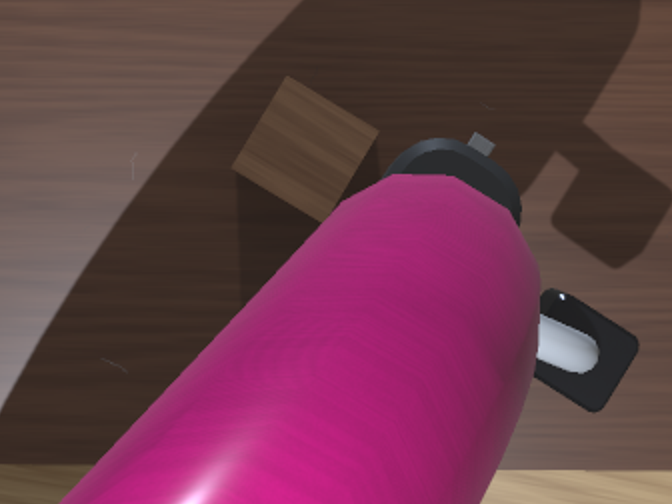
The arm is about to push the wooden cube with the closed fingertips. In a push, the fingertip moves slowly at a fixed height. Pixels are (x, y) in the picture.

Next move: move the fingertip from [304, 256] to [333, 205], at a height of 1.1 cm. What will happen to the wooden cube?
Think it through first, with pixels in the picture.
In the picture, it goes mostly up.
The center of mass is at [305, 151].
The push's line passes right of the center of mass.
Pushing up, right of the center of mass, turns it counterclockwise.
Answer: It slides, and turns counterclockwise by about 20° (seen from above).
